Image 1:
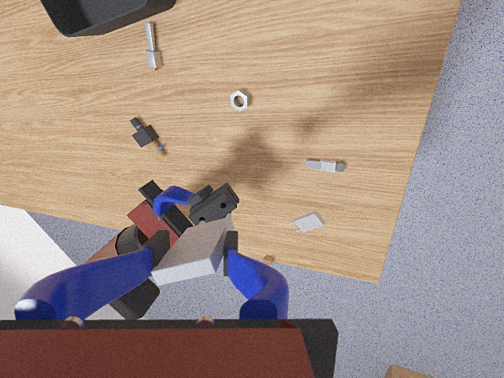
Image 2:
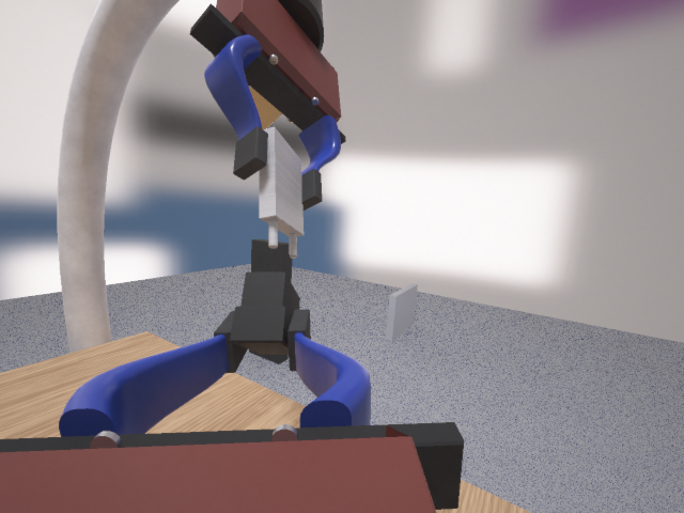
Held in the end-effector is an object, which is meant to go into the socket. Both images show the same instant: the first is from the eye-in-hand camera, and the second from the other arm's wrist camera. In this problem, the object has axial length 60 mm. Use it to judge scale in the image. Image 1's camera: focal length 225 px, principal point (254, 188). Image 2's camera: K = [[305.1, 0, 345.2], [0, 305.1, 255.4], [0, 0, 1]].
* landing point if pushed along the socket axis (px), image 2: (280, 289)
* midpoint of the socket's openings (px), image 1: (212, 212)
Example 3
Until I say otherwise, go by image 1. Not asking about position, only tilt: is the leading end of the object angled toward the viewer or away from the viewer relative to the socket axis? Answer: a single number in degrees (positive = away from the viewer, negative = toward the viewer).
-4
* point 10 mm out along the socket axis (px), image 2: (278, 265)
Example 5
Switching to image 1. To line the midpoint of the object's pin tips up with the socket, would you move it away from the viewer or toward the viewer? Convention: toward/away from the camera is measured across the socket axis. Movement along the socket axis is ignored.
away
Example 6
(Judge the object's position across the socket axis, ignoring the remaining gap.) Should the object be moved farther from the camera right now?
Yes
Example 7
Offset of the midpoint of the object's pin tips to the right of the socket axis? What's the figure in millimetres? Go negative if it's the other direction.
3.9
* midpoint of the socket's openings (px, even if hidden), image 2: (276, 286)
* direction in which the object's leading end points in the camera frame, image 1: [0.10, -0.29, 0.95]
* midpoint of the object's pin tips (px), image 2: (284, 252)
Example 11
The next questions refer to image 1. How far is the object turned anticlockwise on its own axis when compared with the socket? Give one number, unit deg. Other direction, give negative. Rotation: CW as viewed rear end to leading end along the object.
-15
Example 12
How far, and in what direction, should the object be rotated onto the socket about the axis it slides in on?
15 degrees counterclockwise
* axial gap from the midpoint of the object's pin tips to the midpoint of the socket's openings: 18.8 mm
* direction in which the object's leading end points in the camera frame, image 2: [0.07, 0.97, -0.25]
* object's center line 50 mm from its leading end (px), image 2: (282, 162)
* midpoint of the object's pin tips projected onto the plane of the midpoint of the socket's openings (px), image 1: (218, 210)
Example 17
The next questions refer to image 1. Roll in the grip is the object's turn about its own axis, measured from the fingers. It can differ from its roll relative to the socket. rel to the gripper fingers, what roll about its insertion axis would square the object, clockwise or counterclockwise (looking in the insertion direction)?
clockwise
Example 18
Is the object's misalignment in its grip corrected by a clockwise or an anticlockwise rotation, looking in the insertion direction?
Clockwise
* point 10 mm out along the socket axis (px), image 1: (211, 217)
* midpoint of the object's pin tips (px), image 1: (216, 219)
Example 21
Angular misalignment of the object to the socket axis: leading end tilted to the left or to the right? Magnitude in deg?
right, 9 degrees
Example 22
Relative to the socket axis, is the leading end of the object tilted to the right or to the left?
right
